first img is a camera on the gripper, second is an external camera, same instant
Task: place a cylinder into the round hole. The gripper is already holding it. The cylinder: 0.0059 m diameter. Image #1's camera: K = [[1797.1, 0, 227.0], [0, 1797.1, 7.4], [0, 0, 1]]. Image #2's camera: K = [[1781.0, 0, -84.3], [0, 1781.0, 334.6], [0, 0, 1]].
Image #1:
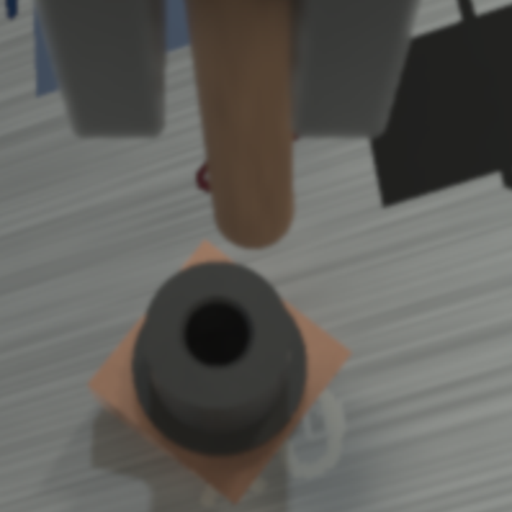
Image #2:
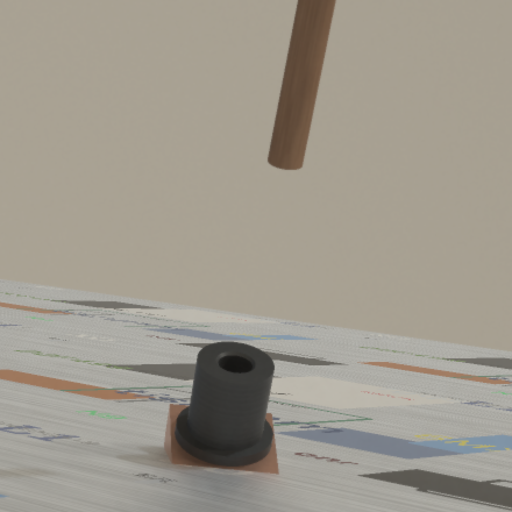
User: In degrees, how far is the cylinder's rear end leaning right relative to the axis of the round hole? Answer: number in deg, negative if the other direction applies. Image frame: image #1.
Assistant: -1
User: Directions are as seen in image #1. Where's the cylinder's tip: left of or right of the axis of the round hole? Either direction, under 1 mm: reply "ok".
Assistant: right
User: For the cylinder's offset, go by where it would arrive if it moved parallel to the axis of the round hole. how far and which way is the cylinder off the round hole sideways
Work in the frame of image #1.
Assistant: 3.6 mm right
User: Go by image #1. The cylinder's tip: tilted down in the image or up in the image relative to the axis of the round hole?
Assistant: down
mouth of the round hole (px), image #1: (216, 333)
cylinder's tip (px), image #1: (253, 211)
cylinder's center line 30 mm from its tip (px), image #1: (241, 43)
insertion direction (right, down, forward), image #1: [0.01, 0.38, 0.92]
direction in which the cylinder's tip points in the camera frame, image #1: [0.04, 0.43, 0.90]
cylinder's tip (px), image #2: (285, 162)
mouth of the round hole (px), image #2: (235, 362)
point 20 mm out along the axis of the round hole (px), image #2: (251, 267)
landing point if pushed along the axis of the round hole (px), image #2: (248, 371)
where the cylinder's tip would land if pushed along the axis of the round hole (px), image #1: (254, 334)
